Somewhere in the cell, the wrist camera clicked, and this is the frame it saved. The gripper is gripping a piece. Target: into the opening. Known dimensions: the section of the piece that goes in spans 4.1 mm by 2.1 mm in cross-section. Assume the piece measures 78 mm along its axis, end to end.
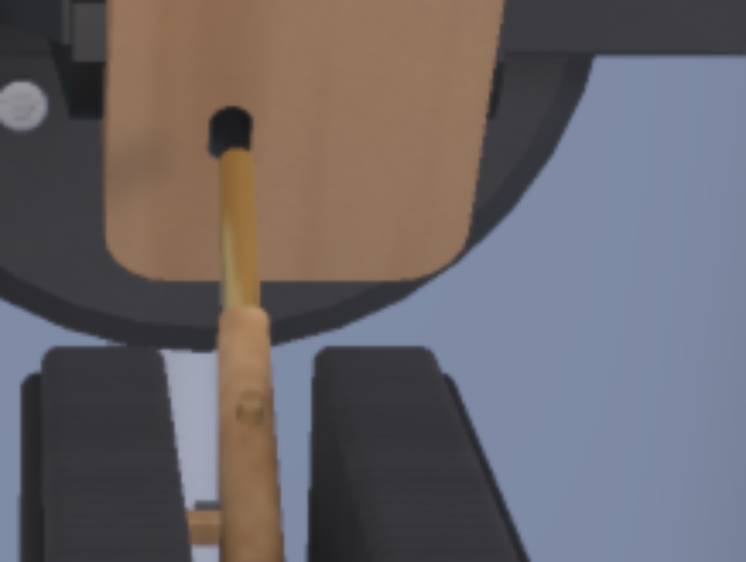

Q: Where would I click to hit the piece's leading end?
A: x=235, y=171
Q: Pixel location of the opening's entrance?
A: x=230, y=135
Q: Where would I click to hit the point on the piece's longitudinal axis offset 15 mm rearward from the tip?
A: x=243, y=359
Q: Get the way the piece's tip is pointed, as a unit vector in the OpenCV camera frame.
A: [0.03, -0.68, 0.73]
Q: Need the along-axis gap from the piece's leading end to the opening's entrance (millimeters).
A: 4.5
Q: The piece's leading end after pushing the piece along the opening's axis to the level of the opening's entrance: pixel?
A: x=231, y=121
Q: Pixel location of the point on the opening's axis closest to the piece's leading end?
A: x=234, y=185
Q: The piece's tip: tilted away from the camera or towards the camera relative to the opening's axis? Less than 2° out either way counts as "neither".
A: neither
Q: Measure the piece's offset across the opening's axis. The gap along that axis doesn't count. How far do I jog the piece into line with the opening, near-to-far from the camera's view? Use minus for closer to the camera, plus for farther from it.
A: +1.2 mm
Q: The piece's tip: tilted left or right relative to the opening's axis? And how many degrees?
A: 1.9° right
